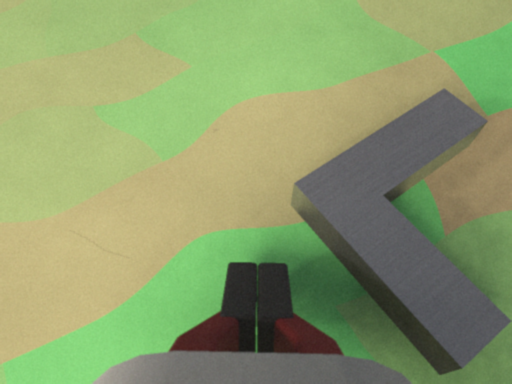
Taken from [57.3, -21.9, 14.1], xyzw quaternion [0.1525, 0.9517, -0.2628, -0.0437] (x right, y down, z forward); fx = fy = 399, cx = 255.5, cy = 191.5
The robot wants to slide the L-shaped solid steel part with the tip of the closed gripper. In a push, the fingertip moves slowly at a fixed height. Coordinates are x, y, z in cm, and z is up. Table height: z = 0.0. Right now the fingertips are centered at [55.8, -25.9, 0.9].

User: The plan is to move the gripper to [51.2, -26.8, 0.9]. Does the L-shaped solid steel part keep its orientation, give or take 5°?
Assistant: Yes

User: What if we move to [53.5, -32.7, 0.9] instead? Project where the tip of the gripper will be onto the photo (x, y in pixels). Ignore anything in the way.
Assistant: [258, 119]

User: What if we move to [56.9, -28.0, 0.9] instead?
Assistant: [210, 239]

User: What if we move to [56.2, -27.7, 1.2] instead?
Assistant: [232, 237]
